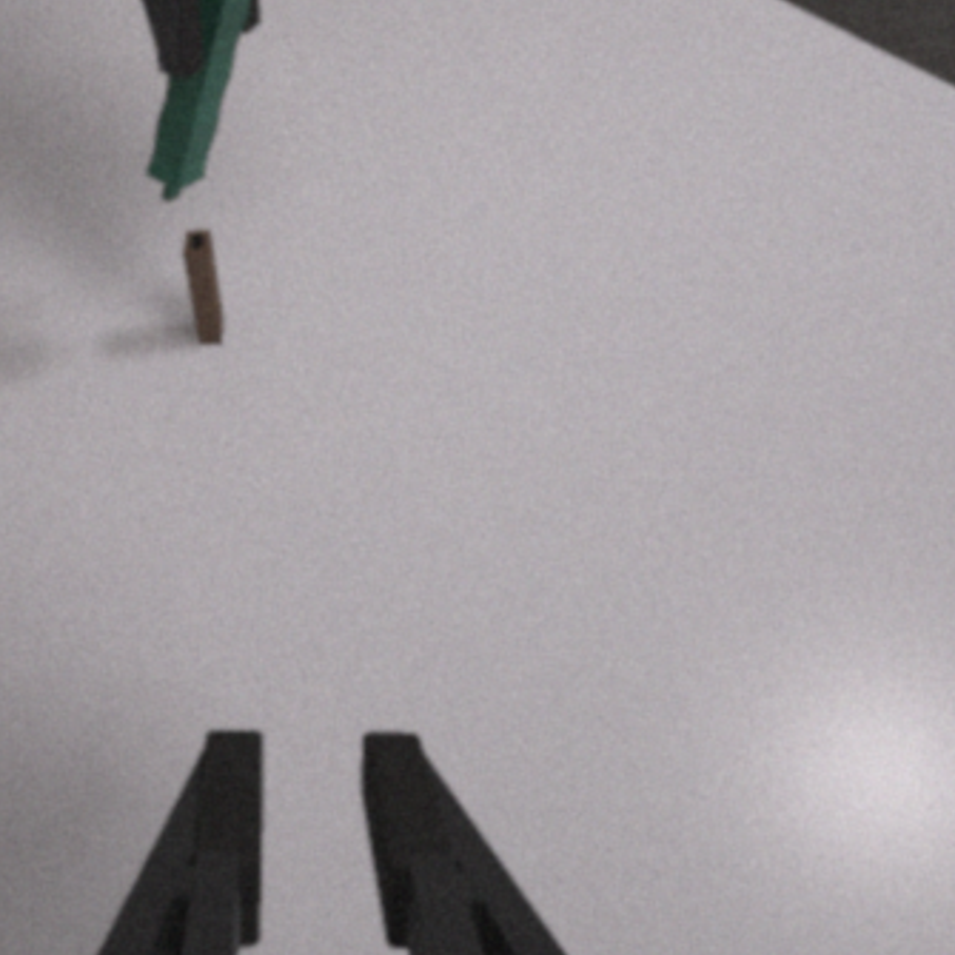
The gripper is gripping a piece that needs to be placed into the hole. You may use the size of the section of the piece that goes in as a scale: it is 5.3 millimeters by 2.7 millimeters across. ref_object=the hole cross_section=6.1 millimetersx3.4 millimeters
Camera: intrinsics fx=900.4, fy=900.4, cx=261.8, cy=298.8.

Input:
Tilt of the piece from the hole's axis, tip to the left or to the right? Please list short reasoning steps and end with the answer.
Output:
Tip at (170, 197)
30 mm back along its center line: (200, 71)
If it were straight, that would be at (148, 78)
The difference has a component of 53.5 px to the right
At about 4.95 px/mm, that's 53.5 / 4.95 = 10.8 mm
Its upper end leans asin(10.8 / 30) = 21° that way, so its tip points to the left
Final answer: Left

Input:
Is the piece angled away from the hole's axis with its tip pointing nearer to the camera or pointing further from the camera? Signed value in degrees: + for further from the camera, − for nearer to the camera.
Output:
-7

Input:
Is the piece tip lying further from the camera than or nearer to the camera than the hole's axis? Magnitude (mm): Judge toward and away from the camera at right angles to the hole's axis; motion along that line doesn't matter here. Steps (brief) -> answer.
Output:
Tip at (170, 197), hole at (196, 241)
Gap along the axis ≈ 15.8 mm
Pushed straight in, it lands at (180, 250)
Its miss has a component of 5.6 px nearer to the camera
Scale that way ≈ 2.75 px/mm
Offset = 5.6 / 2.75 = 2.0 mm
Final answer: Nearer, 2.0 mm

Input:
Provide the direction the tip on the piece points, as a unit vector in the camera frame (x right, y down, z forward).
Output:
[-0.26, 0.80, 0.54]
